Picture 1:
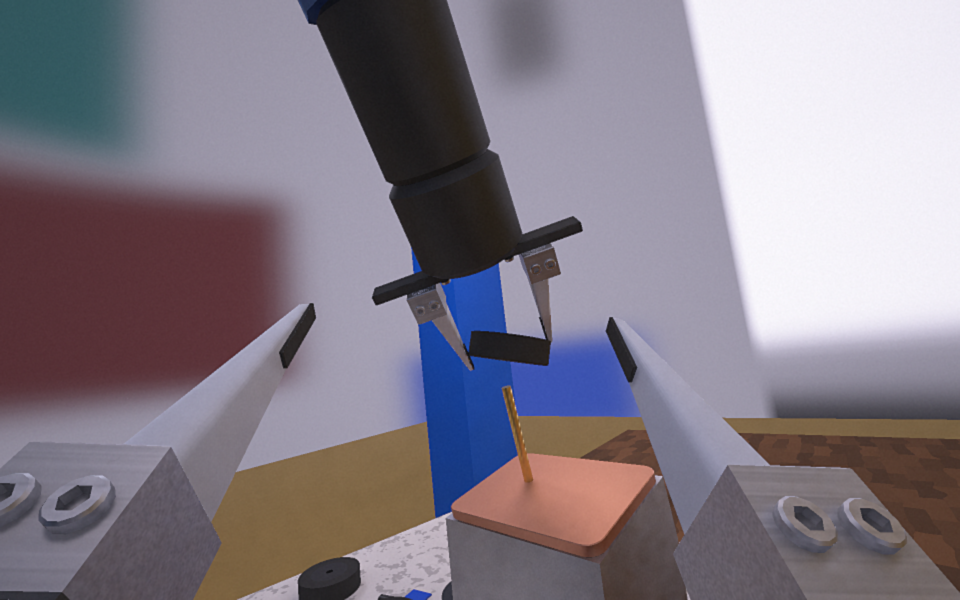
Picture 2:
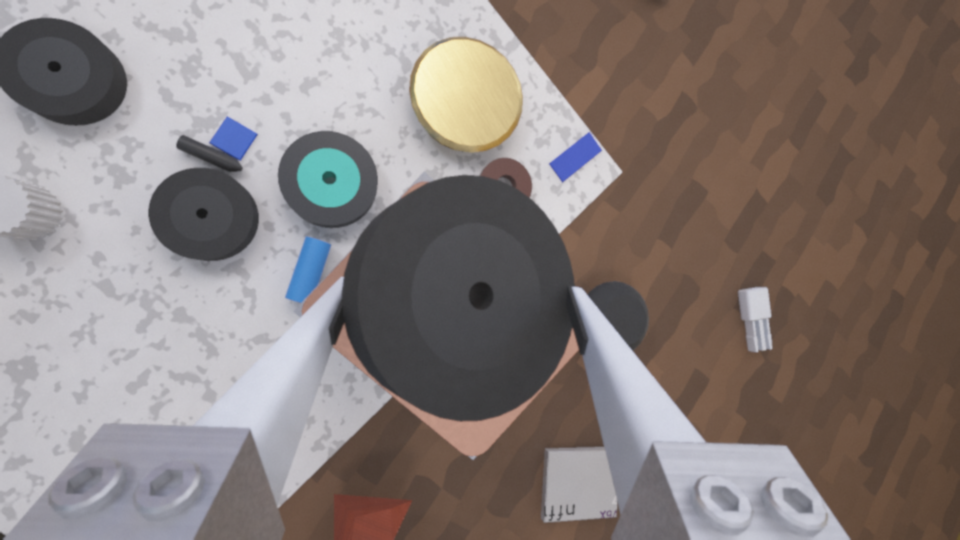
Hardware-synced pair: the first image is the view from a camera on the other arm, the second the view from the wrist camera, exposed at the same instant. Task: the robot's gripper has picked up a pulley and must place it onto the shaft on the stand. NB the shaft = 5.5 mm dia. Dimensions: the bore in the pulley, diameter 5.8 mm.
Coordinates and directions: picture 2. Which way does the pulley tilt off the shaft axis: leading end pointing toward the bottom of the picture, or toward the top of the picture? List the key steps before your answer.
Leading end at (450, 296)
10 mm back along its center line: (469, 296)
If it were straight, that would be at (453, 304)
The difference has a component of 7.1 px toward the top of the picture
At about 4.65 px/mm, that's 7.1 / 4.65 = 1.5 mm
Its tail end leans asin(1.5 / 10) = 9° that way, so its leading end points toward the bottom of the picture
Answer: Down
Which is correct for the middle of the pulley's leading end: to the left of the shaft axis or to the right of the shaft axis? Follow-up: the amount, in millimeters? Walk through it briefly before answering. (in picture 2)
Leading end at (450, 296), shaft at (428, 319)
Gap along the axis ≈ 13.5 mm
Pushed straight on, it lands at (446, 288)
Its miss has a component of 18.7 px to the right
Scale that way ≈ 3.8 px/mm
Offset = 18.7 / 3.8 = 4.9 mm
Answer: 4.9 mm right
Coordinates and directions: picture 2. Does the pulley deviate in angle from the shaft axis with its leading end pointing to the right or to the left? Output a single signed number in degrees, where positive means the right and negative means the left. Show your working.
Leading end at (450, 296)
10 mm back along its center line: (469, 296)
If it were straight, that would be at (453, 304)
The difference has a component of 16.8 px to the right
At about 4.69 px/mm, that's 16.8 / 4.69 = 3.6 mm
Its tail end leans asin(3.6 / 10) = 21° that way, so its leading end points to the left
Answer: -21
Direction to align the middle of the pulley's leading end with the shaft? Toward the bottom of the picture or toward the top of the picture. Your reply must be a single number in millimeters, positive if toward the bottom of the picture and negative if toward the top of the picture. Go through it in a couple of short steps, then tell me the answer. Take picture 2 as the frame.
Leading end at (450, 296), shaft at (428, 319)
Gap along the axis ≈ 13.5 mm
Pushed straight on, it lands at (446, 288)
Its miss has a component of 30.7 px toward the top of the picture
Scale that way ≈ 3.73 px/mm
Offset = 30.7 / 3.73 = 8.2 mm
Answer: 8.2
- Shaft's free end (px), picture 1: (506, 386)
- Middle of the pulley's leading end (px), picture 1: (507, 360)
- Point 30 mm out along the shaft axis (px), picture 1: (494, 338)
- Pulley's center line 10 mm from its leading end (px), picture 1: (509, 344)
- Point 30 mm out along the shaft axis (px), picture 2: (431, 351)
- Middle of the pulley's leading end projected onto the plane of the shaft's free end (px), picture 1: (513, 382)
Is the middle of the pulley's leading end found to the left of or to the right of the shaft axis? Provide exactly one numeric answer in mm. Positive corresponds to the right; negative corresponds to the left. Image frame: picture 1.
4.8
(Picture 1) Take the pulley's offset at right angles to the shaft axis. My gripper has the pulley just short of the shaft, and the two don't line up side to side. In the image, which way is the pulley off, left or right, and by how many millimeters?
Right, 4.8 mm
